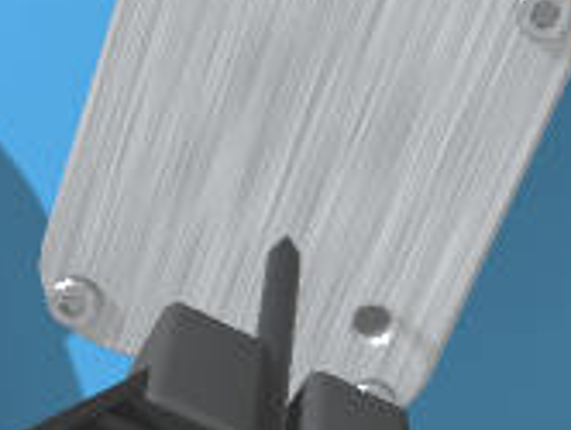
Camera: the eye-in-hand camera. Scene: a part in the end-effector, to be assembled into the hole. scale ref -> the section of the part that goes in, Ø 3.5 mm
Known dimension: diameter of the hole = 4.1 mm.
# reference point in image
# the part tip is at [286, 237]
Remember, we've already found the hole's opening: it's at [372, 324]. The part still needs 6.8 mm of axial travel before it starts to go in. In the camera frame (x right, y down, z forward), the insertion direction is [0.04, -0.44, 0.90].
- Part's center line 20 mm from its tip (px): [275, 330]
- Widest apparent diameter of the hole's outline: 36 px
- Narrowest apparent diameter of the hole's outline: 32 px
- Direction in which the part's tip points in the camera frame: [0.00, -0.46, 0.89]
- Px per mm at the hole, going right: 8.8
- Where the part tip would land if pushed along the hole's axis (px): [292, 211]

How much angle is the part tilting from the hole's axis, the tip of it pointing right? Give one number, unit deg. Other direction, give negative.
-2

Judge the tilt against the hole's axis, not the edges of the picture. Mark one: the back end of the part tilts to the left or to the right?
right

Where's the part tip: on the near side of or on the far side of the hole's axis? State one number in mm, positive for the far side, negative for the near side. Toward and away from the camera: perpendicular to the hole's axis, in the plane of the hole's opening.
-12.5

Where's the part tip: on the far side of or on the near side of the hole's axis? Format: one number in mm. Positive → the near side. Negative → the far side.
+12.5
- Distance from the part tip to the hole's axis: 16.4 mm
